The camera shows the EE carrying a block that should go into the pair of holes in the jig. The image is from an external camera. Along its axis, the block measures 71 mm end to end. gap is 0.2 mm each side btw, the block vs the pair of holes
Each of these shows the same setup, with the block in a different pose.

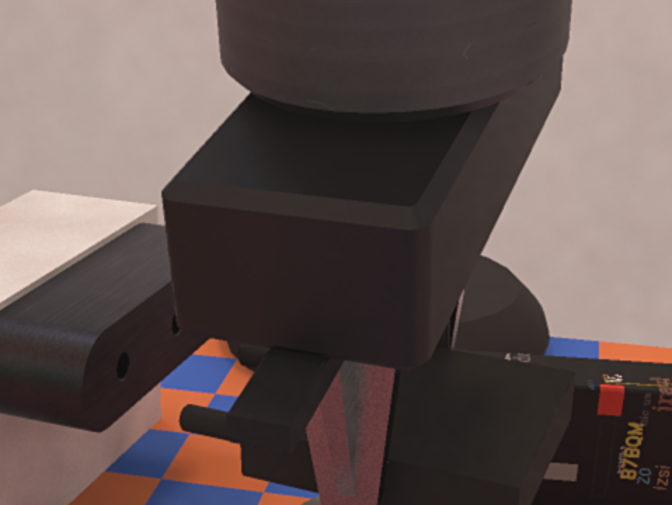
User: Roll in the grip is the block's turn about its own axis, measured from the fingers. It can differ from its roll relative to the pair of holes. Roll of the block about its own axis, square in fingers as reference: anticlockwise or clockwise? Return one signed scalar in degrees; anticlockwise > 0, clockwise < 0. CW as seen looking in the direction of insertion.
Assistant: -5
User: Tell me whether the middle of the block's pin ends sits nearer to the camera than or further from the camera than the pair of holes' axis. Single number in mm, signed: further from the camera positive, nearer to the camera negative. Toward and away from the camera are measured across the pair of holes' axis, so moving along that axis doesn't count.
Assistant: -10
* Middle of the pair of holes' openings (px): (151, 343)
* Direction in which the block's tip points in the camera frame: [-0.89, -0.19, 0.42]

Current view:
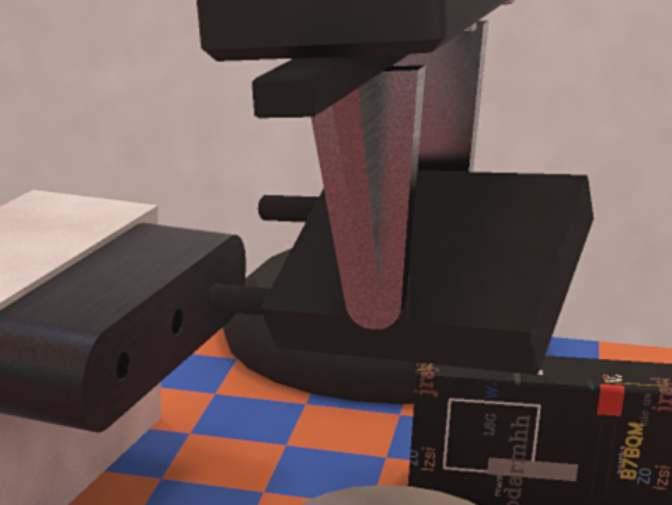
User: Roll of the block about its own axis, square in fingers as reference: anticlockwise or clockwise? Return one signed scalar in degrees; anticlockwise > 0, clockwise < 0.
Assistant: 27
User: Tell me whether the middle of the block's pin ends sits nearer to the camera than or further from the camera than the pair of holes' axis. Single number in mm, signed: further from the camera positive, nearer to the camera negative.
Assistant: -3
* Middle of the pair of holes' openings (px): (151, 343)
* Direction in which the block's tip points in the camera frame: [-0.86, -0.11, 0.50]
